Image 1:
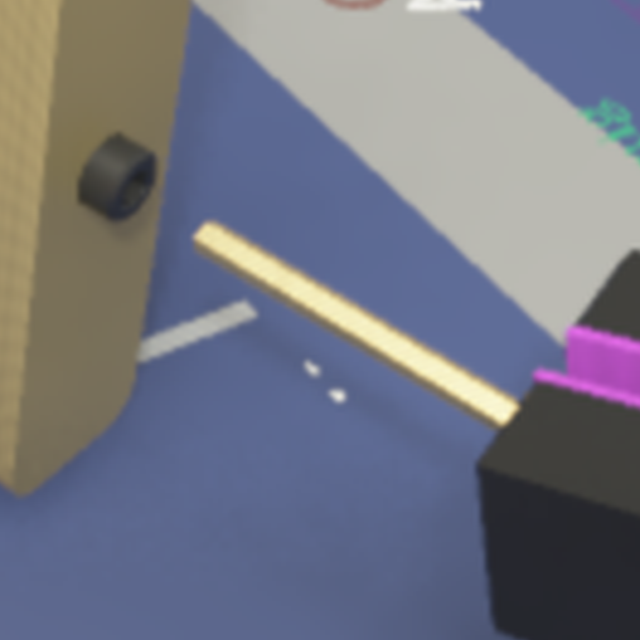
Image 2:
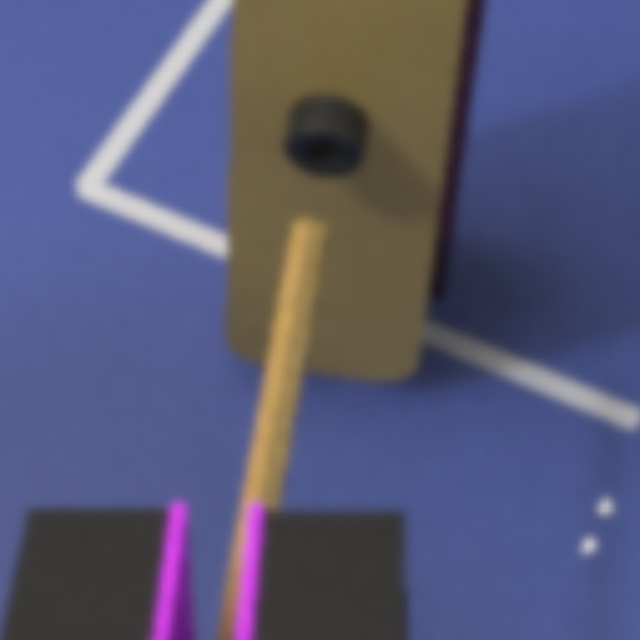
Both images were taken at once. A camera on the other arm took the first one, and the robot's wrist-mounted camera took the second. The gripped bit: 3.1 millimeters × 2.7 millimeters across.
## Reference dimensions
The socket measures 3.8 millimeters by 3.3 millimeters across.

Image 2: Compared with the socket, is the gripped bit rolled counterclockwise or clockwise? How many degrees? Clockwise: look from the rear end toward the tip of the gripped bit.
Can't tell exactly from this view: probably between 21° clockwise and 19° counterclockwise. I'd look again from closer, or from another side.
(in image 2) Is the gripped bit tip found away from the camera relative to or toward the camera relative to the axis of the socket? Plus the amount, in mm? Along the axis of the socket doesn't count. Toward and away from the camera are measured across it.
Away, 1 mm
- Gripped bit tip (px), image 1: (203, 234)
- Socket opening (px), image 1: (135, 189)
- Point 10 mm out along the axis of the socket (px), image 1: (228, 244)
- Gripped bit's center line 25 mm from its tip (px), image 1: (452, 383)
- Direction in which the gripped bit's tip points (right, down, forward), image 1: [-0.72, -0.48, 0.49]
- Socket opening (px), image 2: (323, 154)
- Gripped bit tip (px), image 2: (310, 228)
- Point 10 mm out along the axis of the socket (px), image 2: (306, 249)
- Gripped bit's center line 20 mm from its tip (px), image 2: (273, 436)
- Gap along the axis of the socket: 7 mm
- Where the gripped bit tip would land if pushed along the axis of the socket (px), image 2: (322, 159)
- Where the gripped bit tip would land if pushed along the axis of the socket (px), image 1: (135, 194)
